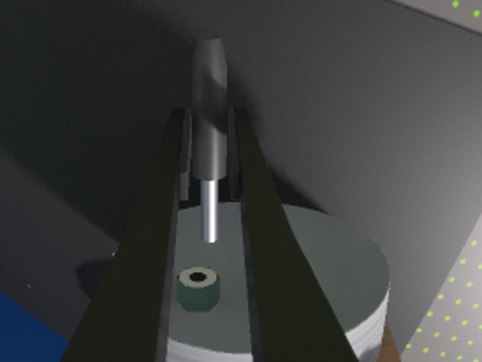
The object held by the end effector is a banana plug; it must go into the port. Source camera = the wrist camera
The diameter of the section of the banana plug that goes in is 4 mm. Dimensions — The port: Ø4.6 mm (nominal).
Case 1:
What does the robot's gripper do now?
Shift the banana plug 2.8 mm left and 2.5 mm away from the camera. Then slide it straight in.
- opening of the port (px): (197, 277)
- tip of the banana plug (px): (209, 240)
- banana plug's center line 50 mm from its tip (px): (209, 39)
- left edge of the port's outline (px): (188, 277)
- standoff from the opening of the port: 12.6 mm
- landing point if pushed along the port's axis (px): (209, 282)
